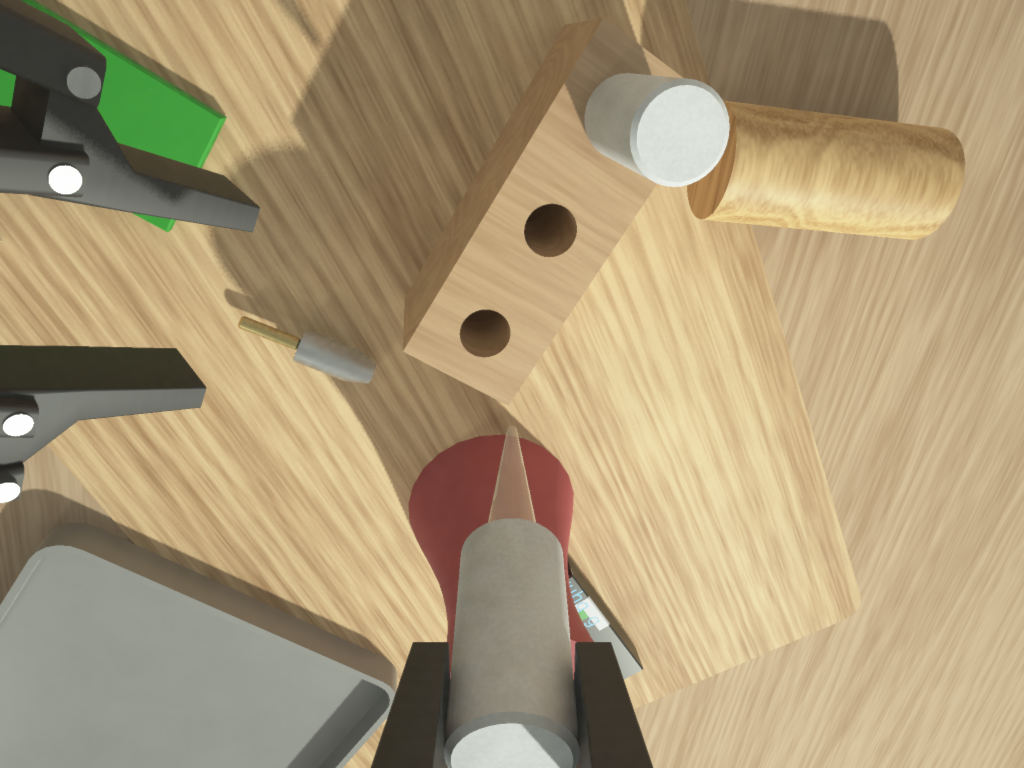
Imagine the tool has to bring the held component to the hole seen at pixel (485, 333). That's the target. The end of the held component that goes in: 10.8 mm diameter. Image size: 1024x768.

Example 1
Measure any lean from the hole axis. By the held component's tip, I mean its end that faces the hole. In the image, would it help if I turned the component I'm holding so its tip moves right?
No

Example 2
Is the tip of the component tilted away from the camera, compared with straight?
No

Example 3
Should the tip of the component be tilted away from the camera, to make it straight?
Yes

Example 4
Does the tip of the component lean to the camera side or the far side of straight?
It leans to the camera side, by 4°.

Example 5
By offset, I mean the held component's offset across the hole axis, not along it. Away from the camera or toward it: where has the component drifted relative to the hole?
Away from it

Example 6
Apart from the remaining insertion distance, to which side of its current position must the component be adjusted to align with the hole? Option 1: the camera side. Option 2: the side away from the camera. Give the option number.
1

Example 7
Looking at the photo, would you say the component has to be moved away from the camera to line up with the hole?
No
